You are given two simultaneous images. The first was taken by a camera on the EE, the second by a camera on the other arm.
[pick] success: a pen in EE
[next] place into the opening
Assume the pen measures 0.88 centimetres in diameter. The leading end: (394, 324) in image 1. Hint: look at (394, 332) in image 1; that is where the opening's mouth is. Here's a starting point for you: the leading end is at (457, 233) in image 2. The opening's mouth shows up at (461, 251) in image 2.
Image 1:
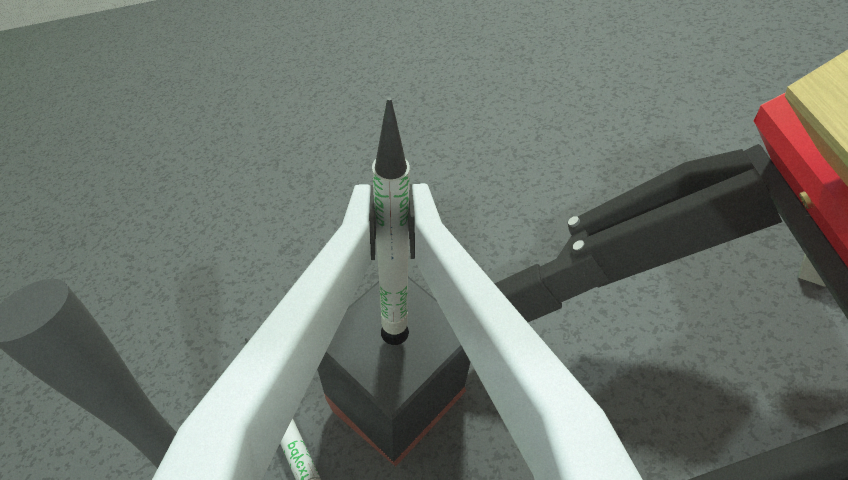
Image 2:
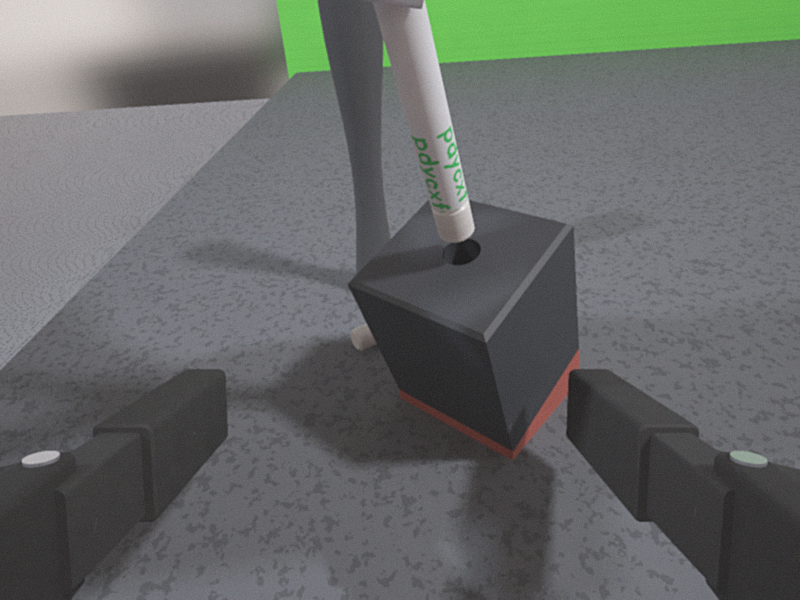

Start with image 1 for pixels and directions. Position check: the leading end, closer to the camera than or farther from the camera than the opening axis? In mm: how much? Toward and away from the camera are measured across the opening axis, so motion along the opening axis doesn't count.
Farther, 0.1 mm
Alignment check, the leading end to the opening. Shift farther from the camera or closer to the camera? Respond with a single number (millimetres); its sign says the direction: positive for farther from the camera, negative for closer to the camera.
-0.1
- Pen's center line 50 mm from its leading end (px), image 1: (392, 242)
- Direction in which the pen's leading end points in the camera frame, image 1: [-0.04, 0.57, 0.82]
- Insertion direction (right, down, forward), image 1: [-0.04, 0.57, 0.82]
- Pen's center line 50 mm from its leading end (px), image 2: (404, 23)
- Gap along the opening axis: 6.0 mm
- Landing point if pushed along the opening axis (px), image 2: (461, 251)
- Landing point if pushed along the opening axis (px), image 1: (394, 332)
